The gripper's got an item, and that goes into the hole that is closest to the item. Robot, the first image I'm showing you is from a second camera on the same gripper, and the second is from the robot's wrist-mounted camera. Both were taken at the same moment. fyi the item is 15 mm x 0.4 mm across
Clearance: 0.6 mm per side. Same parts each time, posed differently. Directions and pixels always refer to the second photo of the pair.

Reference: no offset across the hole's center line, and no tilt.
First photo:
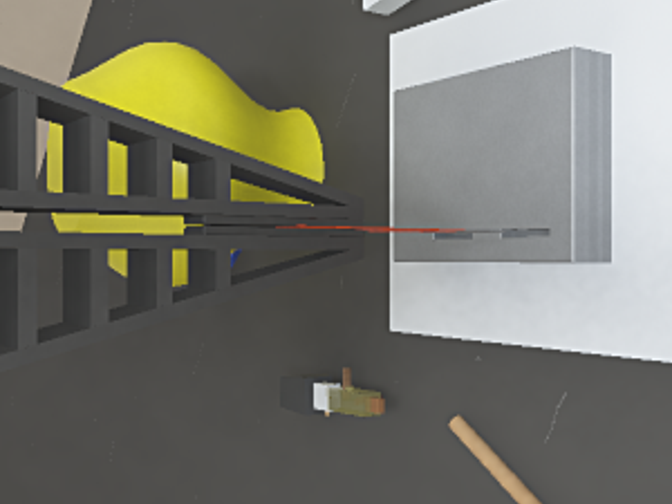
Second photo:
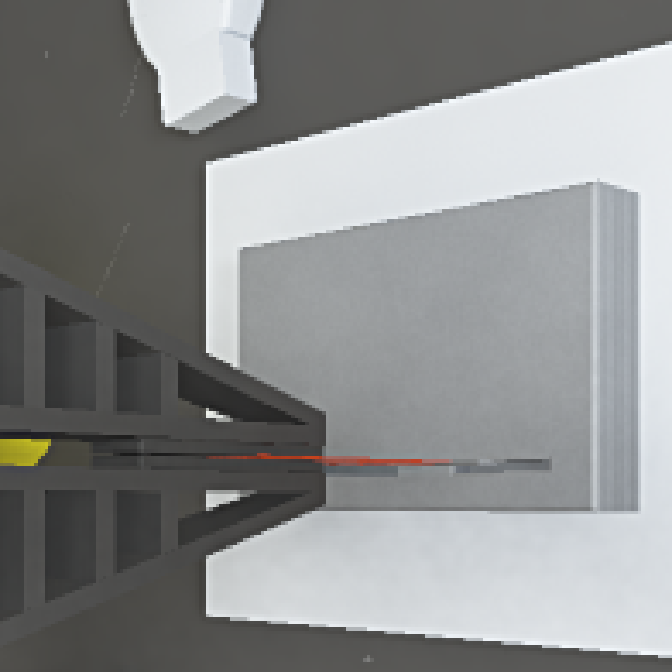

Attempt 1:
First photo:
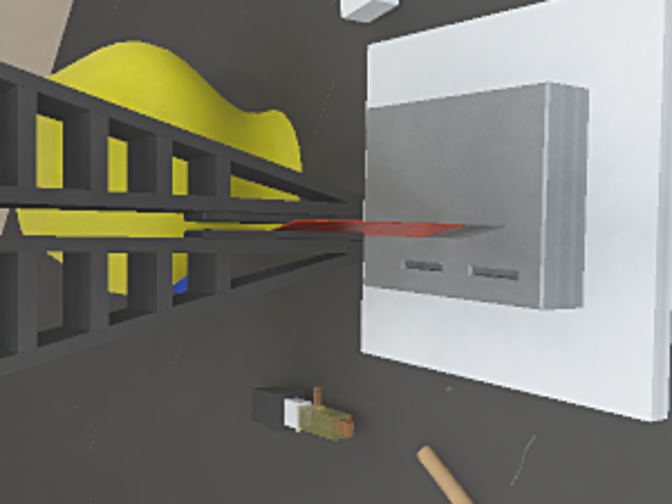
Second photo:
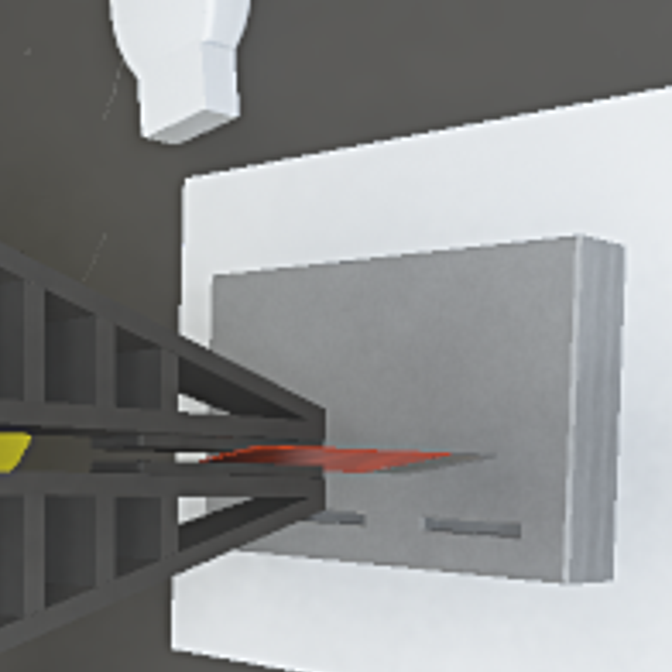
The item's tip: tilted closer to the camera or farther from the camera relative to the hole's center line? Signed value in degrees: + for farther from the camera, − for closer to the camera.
0

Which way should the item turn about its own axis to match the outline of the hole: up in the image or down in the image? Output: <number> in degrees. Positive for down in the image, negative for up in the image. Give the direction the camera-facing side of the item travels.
10

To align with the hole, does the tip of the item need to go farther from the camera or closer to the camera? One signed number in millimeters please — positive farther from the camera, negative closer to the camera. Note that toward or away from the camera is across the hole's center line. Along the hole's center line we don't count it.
-2

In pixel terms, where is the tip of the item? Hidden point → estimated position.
[452, 464]

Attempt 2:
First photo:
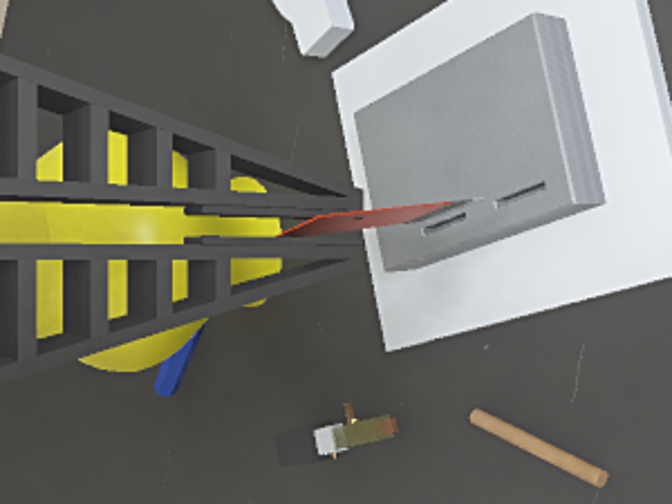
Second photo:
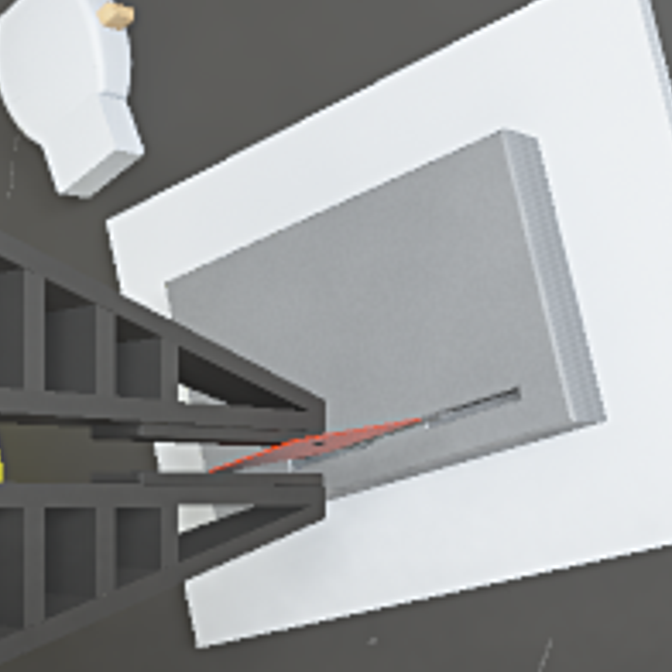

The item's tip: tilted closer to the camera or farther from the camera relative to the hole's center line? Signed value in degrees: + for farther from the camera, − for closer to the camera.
7

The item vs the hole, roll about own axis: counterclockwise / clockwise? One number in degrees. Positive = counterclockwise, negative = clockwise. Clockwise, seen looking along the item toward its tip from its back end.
2

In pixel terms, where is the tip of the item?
[404, 429]

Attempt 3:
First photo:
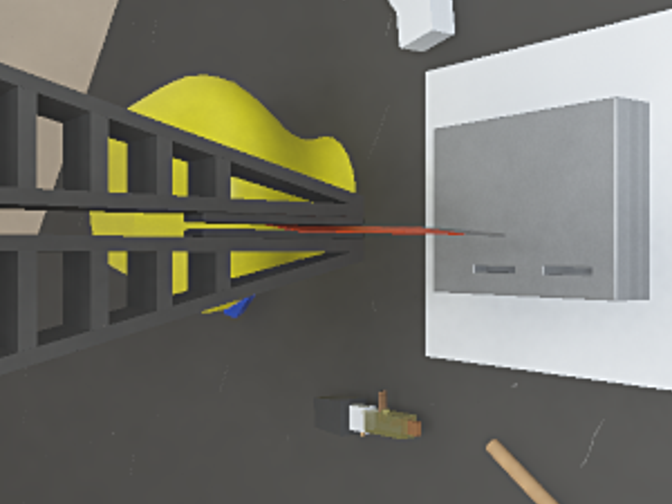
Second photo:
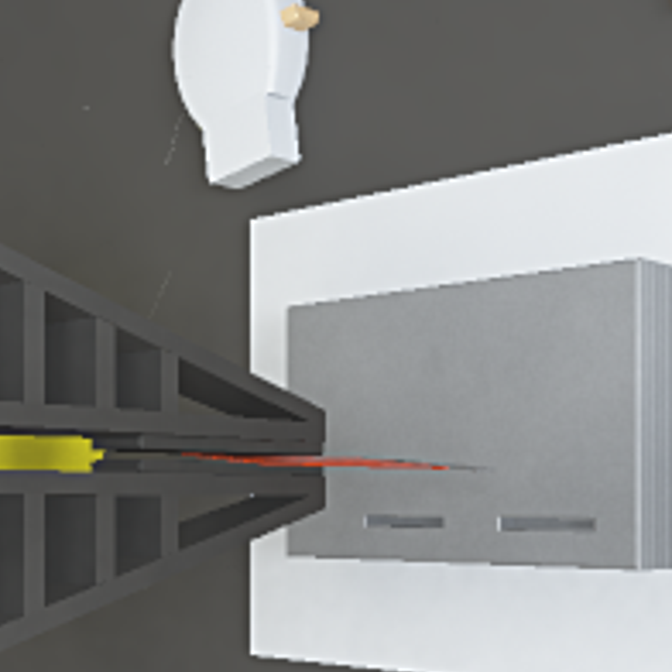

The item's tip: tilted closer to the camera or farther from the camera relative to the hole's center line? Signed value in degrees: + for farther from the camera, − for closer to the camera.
0

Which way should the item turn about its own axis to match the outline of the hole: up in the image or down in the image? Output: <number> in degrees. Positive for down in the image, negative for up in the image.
-6

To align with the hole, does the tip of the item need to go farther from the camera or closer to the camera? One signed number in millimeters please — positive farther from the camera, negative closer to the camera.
1

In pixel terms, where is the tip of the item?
[449, 465]

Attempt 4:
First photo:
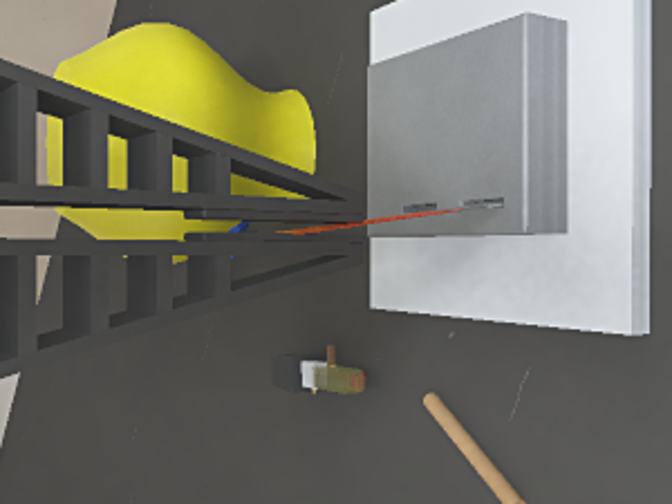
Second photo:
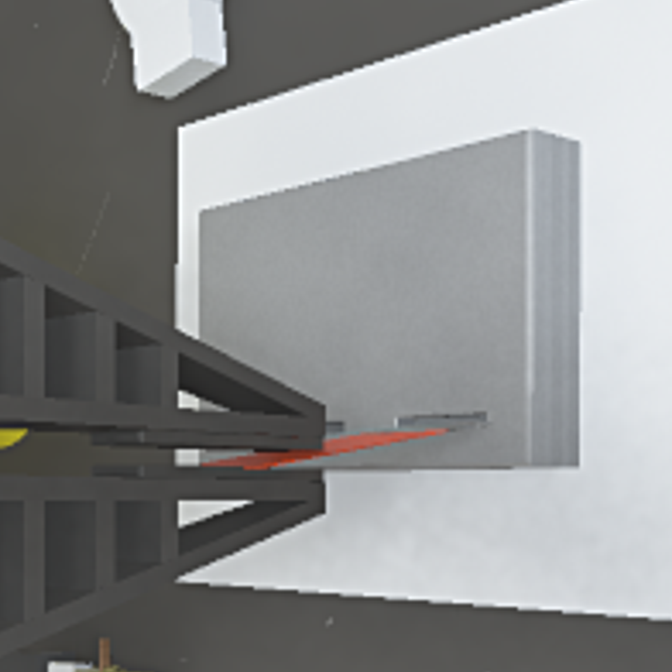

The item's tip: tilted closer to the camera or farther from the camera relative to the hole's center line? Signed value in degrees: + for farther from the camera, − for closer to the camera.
5

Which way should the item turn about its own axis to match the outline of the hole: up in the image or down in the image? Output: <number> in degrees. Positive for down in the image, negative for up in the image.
0

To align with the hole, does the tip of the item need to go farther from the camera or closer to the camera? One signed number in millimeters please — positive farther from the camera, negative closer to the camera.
4

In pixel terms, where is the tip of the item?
[446, 424]
